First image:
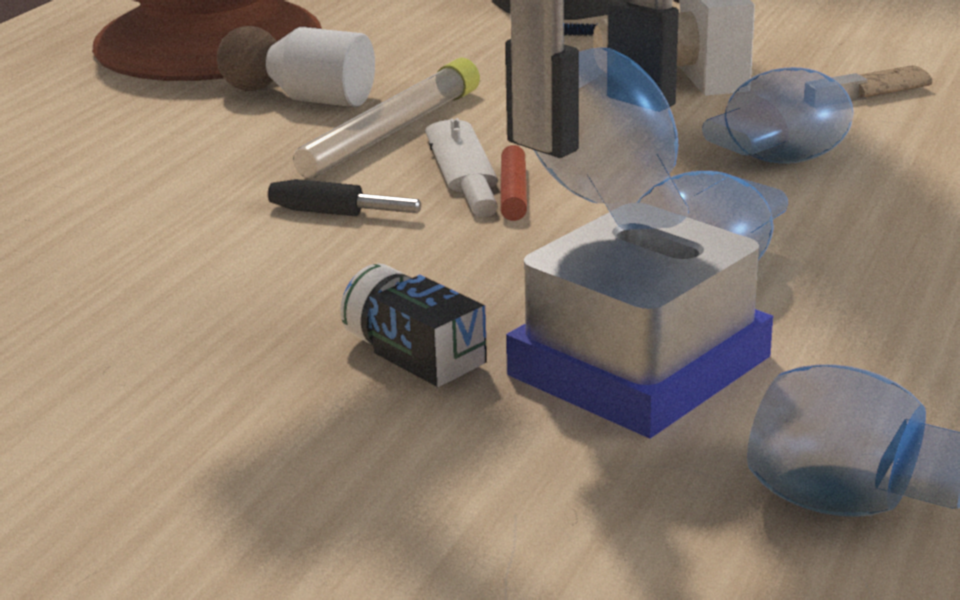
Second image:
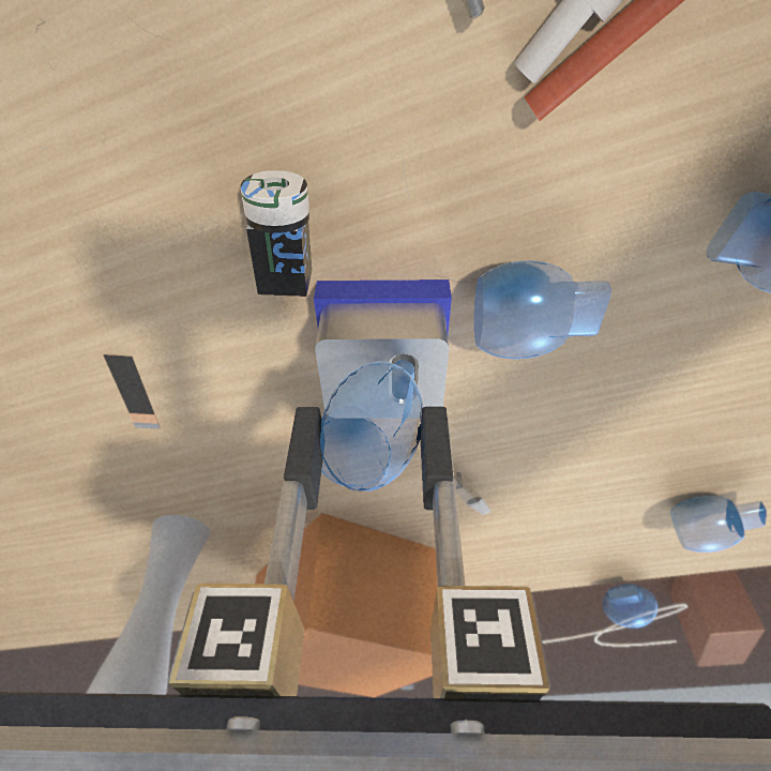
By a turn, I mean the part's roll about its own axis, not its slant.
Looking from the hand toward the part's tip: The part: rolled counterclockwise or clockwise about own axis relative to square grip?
clockwise

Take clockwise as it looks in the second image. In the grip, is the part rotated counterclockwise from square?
no

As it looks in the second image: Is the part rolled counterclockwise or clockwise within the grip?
clockwise
